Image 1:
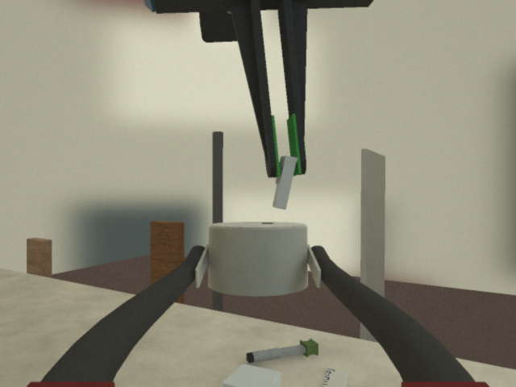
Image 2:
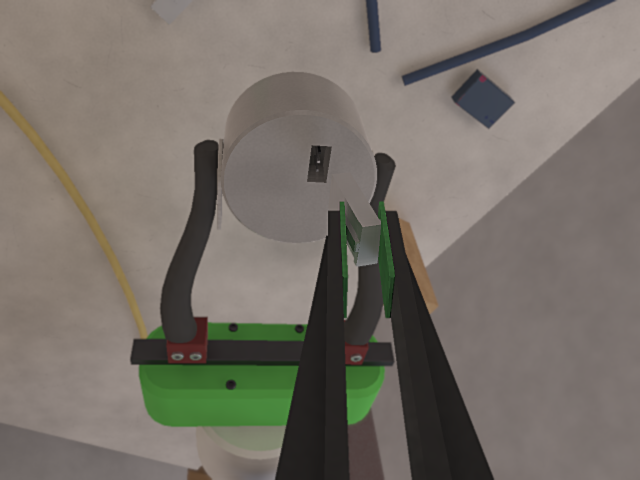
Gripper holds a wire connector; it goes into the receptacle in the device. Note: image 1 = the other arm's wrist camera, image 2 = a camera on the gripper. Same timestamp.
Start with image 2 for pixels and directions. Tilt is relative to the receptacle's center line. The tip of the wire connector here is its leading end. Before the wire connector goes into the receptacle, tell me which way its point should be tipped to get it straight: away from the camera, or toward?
Away
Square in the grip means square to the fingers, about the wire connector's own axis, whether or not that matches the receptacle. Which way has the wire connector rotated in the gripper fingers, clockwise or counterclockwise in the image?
Clockwise
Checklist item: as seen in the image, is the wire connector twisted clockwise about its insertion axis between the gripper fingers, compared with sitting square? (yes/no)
Yes
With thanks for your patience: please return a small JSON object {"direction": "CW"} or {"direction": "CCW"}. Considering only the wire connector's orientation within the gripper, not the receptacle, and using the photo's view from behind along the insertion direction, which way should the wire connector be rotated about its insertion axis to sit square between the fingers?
{"direction": "CCW"}
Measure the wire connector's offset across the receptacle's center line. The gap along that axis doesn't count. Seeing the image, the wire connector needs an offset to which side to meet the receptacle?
The left
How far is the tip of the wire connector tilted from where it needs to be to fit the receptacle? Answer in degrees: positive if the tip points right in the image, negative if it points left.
-11°
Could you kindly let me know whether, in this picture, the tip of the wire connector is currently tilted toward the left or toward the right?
The tip is tilted toward the left.
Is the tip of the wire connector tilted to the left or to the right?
The tip is tilted to the left.
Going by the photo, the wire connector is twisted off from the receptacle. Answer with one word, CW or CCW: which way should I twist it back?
CW
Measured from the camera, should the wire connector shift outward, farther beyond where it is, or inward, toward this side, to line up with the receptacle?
Inward
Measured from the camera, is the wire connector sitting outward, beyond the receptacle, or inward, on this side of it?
Outward
